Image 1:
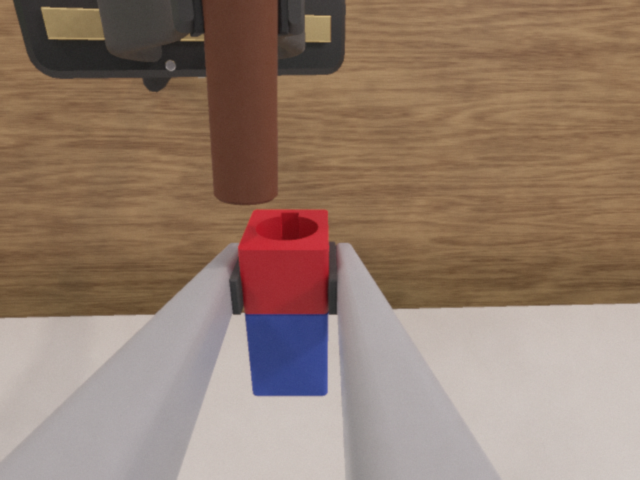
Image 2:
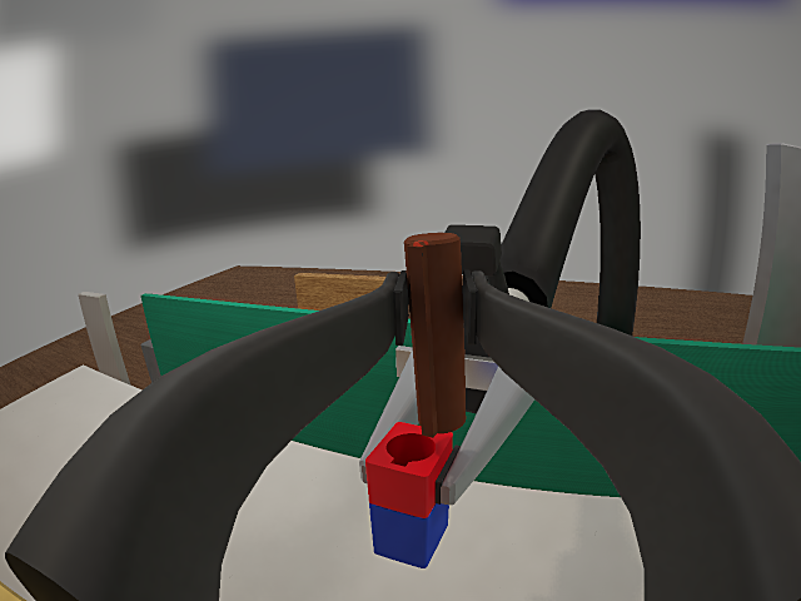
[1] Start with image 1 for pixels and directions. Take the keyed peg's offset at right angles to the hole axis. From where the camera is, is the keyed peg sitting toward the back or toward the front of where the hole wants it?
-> front
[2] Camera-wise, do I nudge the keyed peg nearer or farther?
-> farther
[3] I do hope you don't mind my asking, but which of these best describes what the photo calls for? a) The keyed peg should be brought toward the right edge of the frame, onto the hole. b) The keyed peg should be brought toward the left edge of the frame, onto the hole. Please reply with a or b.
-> a
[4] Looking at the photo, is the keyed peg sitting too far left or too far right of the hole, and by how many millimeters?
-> Too far left, 11.3 mm
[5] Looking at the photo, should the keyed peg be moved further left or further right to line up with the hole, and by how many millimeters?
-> Further right, 11.3 mm
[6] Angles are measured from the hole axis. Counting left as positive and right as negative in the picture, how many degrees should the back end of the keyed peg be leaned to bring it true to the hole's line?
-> 2.7°
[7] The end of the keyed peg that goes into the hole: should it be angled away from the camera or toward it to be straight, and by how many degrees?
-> Away from the camera, 3.2°
